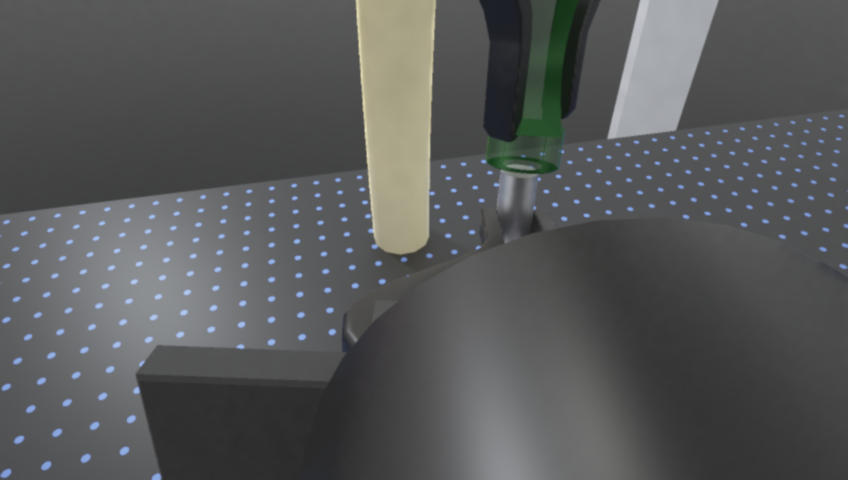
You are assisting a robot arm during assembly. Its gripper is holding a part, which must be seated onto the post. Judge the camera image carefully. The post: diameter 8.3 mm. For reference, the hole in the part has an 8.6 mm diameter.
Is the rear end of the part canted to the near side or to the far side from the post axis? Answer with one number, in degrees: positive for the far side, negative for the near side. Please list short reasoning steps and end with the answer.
Leading end at [522, 164]
30 mm back along its center line: [541, 13]
If it were straight, that would be at [540, 14]
The difference has a component of 1.4 px to the far side
At about 0.47 px/mm, that's 1.4 / 0.47 = 3.0 mm
Its rear end leans asin(3.0 / 30) = 6° that way, so its leading end points to the near side
=> 6

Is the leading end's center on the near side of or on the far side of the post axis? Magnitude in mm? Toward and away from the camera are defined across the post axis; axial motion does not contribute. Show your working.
Leading end at [522, 164], post at [519, 171]
Gap along the axis ≈ 2.5 mm
Pushed straight on, it lands at [520, 175]
Its miss has a component of 4.5 px to the near side
Scale that way ≈ 1.58 px/mm
Offset = 4.5 / 1.58 = 2.8 mm
=> 2.8 mm to the near side
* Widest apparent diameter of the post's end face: 38 px
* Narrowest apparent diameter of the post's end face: 13 px
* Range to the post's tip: 12.3 cm
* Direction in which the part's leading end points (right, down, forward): [-0.06, 0.92, 0.38]
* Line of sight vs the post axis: 70°
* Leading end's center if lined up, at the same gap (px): [521, 160]
